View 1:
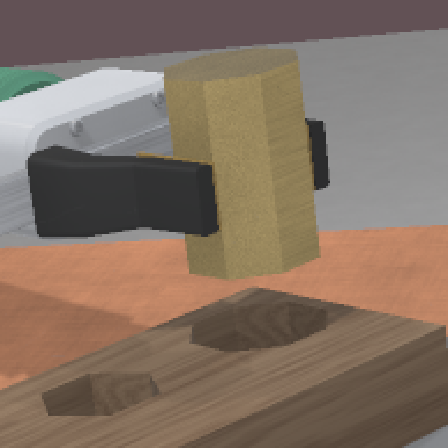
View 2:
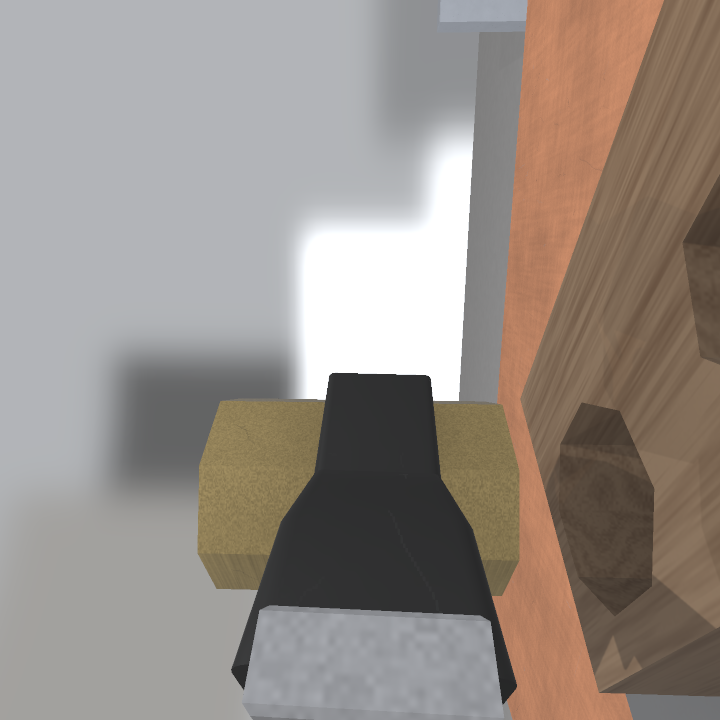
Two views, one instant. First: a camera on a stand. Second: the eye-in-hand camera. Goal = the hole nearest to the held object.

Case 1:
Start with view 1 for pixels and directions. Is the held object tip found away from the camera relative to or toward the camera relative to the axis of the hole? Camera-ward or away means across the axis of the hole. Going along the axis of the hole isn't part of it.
toward

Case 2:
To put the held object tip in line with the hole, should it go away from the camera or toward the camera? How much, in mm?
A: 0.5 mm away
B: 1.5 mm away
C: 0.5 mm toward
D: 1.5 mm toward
B

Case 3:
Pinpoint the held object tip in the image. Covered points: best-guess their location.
(253, 257)

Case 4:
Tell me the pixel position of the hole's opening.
(258, 326)

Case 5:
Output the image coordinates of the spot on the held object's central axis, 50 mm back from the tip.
(232, 86)

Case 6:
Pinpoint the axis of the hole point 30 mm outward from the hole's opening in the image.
(246, 227)

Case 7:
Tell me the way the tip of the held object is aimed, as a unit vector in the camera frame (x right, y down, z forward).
[0.15, 0.93, 0.33]

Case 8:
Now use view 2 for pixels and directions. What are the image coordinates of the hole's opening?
(596, 501)

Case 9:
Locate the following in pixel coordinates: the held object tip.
(492, 490)

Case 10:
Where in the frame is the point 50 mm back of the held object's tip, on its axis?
(259, 486)

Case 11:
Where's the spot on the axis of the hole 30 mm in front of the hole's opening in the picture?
(452, 498)

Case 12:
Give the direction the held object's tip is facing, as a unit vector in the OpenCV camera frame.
[1.00, 0.01, -0.03]

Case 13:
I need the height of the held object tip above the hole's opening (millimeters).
21.4 mm

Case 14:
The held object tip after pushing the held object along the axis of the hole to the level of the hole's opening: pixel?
(594, 492)

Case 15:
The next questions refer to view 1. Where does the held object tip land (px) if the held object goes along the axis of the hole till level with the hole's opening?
(262, 327)
